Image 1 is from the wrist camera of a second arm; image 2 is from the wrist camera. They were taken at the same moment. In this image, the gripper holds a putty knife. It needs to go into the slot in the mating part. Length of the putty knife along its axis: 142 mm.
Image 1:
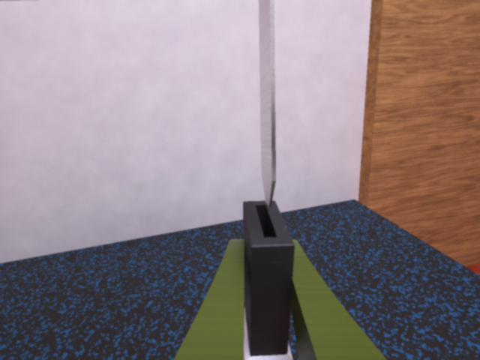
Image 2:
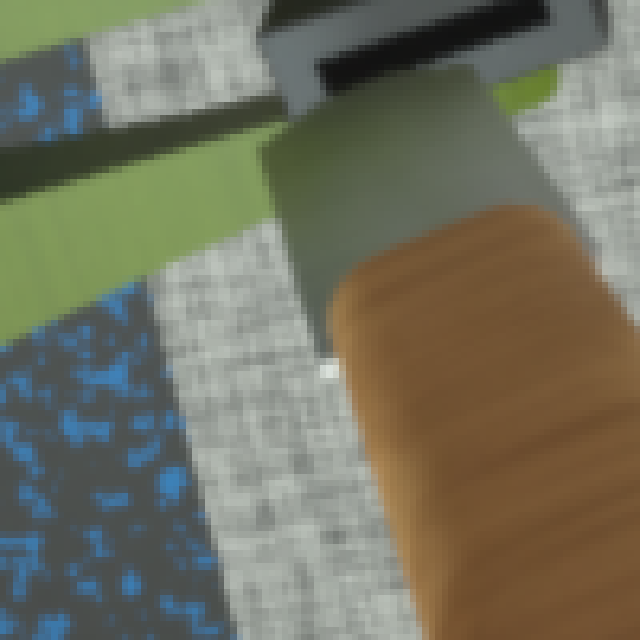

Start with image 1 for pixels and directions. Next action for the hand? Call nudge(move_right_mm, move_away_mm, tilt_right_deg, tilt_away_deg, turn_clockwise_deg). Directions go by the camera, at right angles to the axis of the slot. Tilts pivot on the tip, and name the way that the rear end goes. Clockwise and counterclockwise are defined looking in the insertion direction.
nudge(-0.8, 6.6, 2, -12, 0)
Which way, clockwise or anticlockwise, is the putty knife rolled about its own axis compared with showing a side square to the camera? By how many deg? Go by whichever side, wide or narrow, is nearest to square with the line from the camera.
Anticlockwise, 8.9°
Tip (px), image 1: [268, 204]
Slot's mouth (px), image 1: [265, 219]
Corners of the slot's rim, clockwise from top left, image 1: [255, 205], [265, 204], [277, 237], [264, 237]
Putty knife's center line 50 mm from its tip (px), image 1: [265, 16]
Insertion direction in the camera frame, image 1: [0.00, 0.94, 0.33]
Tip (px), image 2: [356, 89]
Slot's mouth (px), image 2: [433, 42]
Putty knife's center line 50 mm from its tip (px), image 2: [434, 252]
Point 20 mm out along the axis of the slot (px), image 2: [419, 111]
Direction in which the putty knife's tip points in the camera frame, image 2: [-0.19, -0.22, 0.96]
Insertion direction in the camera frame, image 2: [0.00, -0.30, 0.95]
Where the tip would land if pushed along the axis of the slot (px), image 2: [363, 62]
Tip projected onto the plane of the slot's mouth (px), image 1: [267, 229]
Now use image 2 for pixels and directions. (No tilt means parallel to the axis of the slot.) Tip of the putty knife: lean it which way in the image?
Right
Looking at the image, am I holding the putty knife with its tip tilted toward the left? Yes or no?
Yes
